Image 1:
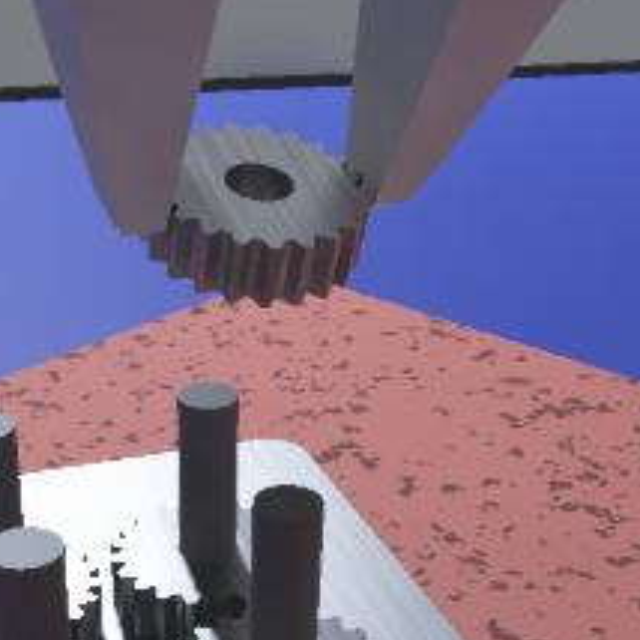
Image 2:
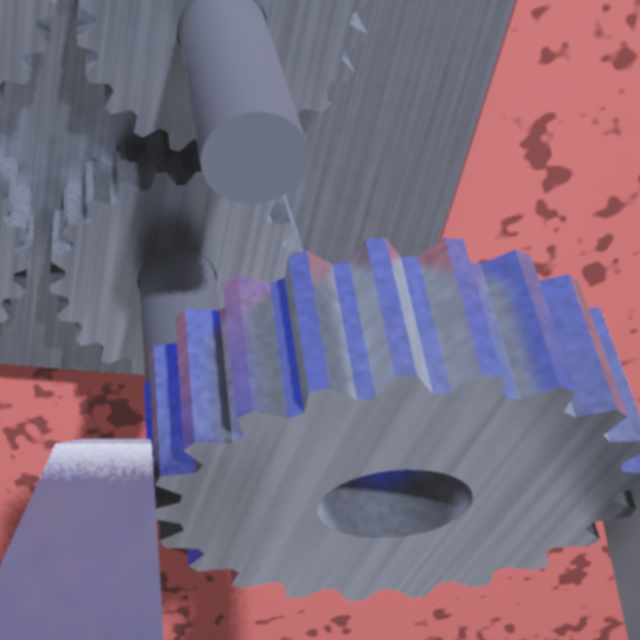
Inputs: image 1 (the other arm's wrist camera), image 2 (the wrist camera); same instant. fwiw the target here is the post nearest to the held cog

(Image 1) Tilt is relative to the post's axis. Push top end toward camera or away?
away

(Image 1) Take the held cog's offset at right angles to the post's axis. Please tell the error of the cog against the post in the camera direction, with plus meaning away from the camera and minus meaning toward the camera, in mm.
-1 mm

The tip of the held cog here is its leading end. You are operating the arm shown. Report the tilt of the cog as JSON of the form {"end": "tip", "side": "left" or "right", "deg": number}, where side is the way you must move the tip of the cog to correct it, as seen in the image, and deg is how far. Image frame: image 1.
{"end": "tip", "side": "right", "deg": 7}

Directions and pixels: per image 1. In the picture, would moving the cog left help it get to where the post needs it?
Yes
